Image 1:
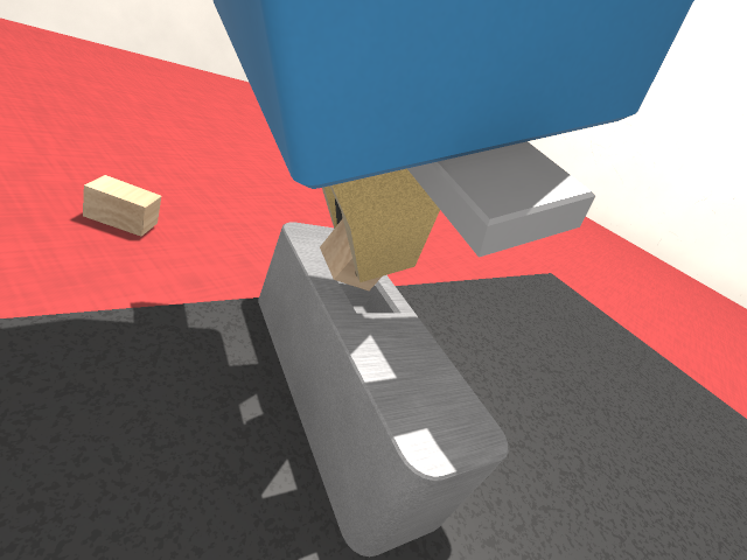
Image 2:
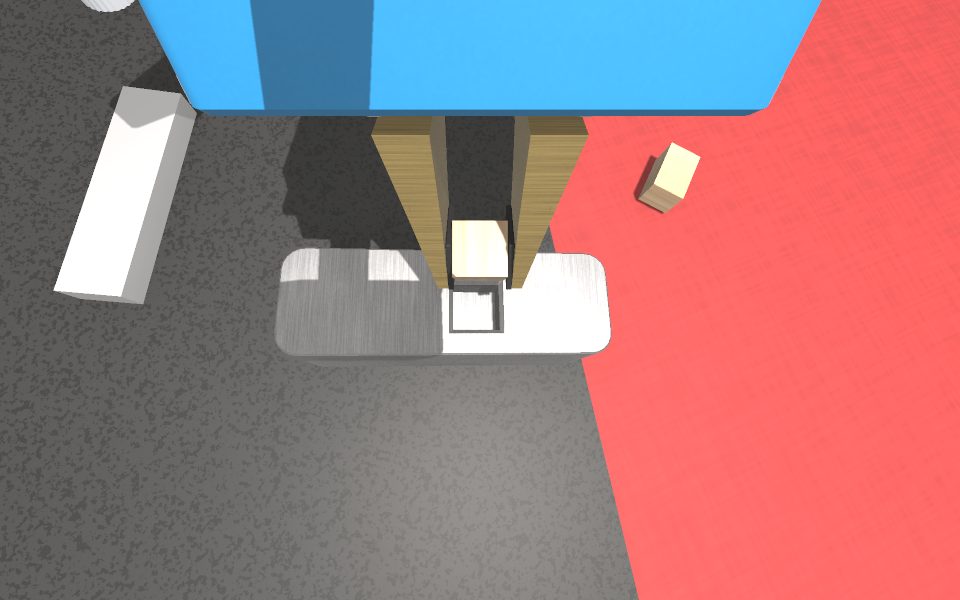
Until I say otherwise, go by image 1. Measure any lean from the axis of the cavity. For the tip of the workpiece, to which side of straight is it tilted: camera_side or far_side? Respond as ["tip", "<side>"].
["tip", "camera_side"]

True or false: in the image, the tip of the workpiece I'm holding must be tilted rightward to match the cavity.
True

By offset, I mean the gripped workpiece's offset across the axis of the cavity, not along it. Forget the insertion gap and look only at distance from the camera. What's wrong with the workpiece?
Too close to the camera.

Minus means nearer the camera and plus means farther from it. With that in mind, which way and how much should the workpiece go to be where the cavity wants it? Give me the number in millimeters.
+8.1 mm

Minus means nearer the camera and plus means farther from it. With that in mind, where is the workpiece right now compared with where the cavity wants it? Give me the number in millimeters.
-8.1 mm

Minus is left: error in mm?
-10.8 mm
